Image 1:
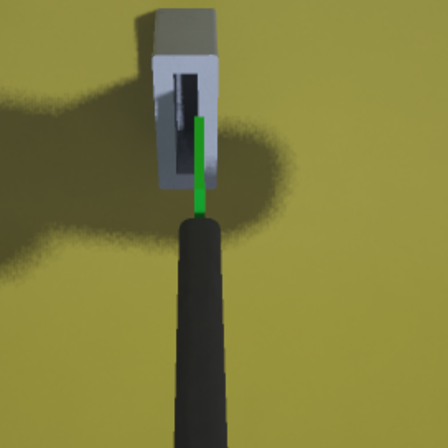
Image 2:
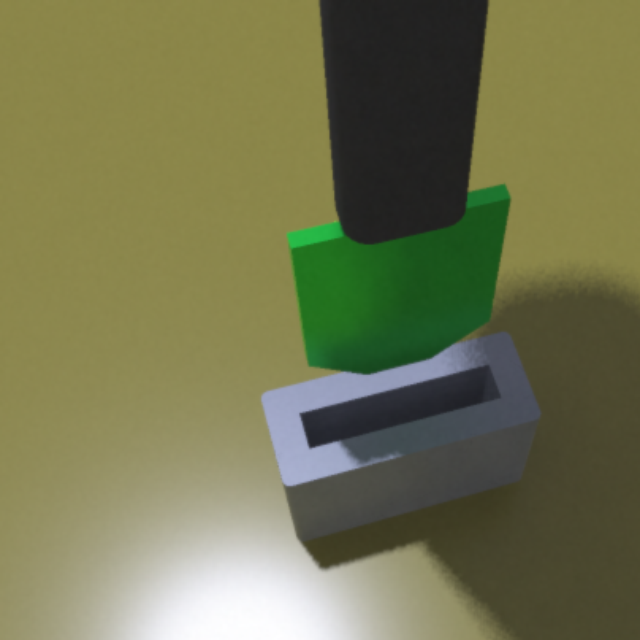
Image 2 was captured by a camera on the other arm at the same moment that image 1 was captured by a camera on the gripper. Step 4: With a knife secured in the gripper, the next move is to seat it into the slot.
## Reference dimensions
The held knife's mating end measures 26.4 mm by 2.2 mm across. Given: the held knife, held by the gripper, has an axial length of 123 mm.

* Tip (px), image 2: (398, 363)
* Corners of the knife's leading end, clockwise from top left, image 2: (365, 368), (428, 352), (430, 359), (367, 375)
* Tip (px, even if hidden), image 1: (199, 144)
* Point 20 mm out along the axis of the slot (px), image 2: (402, 339)
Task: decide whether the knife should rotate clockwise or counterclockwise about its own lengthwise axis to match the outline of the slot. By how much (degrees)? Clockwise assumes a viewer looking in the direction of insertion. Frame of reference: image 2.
0°
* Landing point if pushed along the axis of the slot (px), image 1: (199, 128)
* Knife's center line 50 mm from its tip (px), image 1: (200, 282)
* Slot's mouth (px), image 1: (186, 127)
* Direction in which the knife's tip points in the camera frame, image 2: [-0.04, 0.46, 0.89]
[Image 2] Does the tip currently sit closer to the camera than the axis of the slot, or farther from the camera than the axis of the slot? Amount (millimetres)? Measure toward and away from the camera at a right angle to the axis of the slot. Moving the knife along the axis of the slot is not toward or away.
Farther, 3.2 mm
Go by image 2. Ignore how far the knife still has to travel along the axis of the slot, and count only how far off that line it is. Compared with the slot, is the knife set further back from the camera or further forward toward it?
Further back
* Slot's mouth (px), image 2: (401, 405)
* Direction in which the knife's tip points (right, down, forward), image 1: [-0.01, -0.72, 0.70]
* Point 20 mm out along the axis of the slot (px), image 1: (186, 173)
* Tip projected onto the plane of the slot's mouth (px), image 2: (397, 386)
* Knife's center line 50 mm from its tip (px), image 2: (401, 132)
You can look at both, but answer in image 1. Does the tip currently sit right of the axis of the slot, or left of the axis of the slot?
Right
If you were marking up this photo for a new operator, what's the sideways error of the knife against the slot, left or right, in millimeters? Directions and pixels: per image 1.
Right, 3.3 mm
